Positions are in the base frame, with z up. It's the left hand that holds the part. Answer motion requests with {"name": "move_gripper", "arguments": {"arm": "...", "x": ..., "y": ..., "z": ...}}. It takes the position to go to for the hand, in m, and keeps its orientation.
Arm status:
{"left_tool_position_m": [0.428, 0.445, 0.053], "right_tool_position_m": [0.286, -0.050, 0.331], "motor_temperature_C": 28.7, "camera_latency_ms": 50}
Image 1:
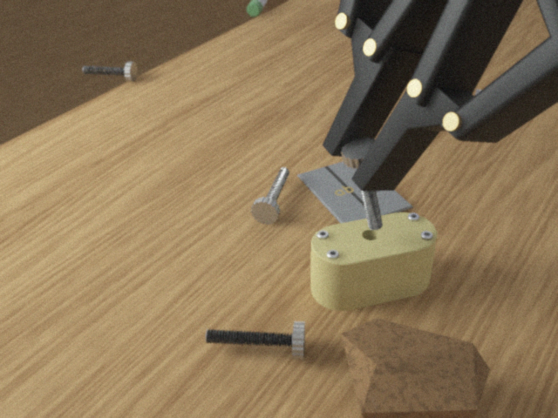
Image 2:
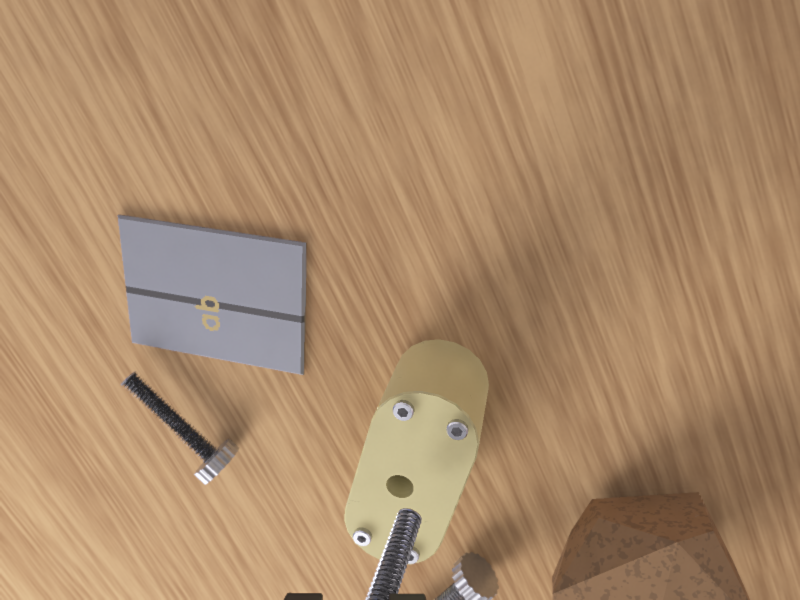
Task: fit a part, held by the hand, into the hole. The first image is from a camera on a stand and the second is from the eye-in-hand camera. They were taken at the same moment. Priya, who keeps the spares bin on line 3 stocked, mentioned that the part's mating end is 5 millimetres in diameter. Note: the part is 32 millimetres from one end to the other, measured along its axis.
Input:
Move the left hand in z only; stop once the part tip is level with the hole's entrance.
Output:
{"name": "move_gripper", "arguments": {"arm": "left", "x": 0.428, "y": 0.445, "z": 0.046}}
